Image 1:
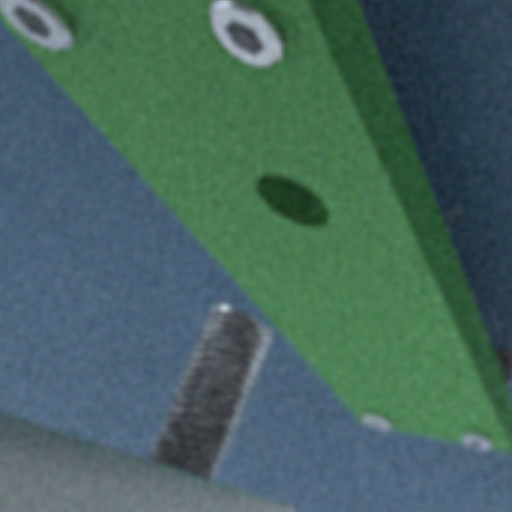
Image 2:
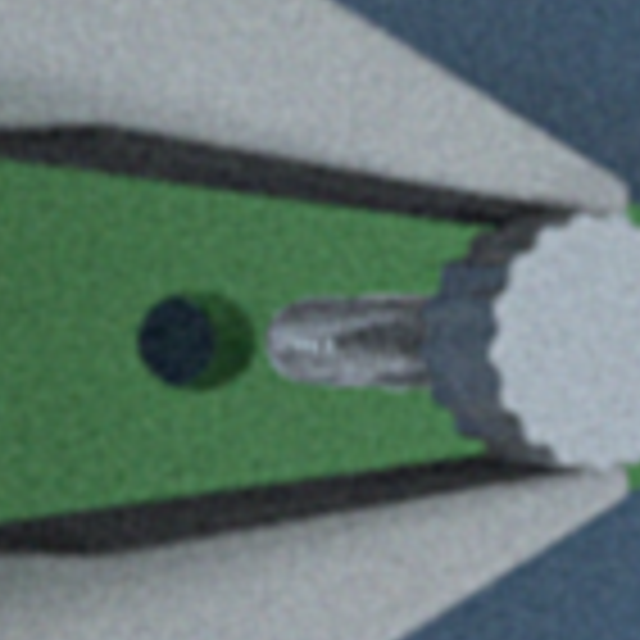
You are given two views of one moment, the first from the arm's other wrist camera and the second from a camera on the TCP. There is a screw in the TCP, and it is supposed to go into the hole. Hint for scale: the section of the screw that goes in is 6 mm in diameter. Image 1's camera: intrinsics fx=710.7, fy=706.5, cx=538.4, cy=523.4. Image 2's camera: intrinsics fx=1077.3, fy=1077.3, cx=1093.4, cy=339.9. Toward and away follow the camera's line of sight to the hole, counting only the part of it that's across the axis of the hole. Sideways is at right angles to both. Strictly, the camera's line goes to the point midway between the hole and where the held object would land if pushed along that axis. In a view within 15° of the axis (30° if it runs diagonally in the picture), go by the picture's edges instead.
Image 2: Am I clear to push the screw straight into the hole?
Yes. It's lined up and straight, so push it straight in.
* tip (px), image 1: (243,322)
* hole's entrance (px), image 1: (292,201)
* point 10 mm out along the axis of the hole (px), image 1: (258,284)
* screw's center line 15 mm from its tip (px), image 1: (184,461)
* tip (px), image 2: (311,341)
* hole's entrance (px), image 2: (199,341)
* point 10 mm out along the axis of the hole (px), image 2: (275,341)
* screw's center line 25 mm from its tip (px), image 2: (562,341)
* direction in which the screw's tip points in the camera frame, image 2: [-0.90, 0.00, 0.44]
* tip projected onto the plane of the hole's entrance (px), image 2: (199,341)
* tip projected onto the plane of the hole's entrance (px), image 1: (292,201)
